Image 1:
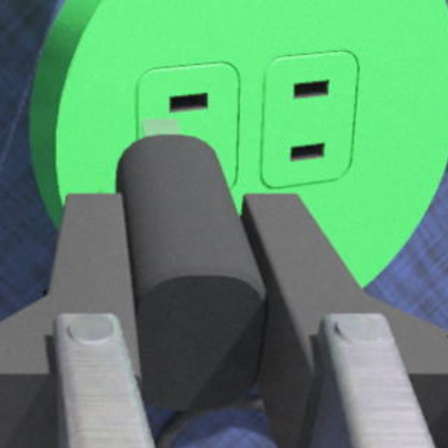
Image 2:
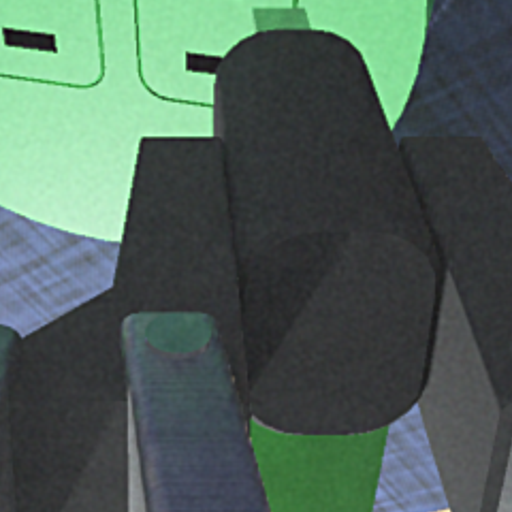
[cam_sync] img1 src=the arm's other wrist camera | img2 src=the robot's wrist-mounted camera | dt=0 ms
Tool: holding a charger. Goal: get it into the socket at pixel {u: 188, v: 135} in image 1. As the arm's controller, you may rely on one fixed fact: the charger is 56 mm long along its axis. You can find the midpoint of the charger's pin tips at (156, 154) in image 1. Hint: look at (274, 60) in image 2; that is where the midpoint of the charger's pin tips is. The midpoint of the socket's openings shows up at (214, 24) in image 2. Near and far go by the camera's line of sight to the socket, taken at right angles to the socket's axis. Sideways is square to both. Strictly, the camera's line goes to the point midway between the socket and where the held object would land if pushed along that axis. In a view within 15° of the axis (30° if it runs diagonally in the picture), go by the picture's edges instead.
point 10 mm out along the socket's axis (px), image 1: (211, 146)
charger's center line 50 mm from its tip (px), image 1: (190, 317)
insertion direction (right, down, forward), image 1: [-0.29, -0.34, 0.90]
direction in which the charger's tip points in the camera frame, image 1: [0.00, -0.53, 0.85]
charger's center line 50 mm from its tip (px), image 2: (326, 296)
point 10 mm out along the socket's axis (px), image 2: (193, 68)
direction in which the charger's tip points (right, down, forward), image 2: [0.00, -0.53, 0.85]
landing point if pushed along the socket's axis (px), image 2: (287, 28)
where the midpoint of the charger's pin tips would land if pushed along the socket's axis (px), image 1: (141, 145)

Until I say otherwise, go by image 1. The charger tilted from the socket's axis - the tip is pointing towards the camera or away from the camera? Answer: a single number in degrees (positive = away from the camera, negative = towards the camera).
9

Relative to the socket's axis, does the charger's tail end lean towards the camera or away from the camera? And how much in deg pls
towards, 9°

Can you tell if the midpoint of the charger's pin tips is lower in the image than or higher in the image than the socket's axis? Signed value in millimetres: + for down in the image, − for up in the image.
5.7

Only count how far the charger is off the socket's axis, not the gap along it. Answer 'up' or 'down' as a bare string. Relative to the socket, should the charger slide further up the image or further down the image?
up

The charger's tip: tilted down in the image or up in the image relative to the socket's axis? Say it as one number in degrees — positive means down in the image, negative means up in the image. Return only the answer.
-18

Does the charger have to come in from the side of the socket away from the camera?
No

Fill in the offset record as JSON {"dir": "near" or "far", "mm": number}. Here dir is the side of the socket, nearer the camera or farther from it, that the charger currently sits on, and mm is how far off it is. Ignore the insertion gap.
{"dir": "near", "mm": 7.8}

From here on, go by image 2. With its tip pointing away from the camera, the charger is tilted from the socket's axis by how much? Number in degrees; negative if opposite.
16

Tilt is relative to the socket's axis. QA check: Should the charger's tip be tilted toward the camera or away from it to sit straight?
The tip should be tilted 16° toward the camera.
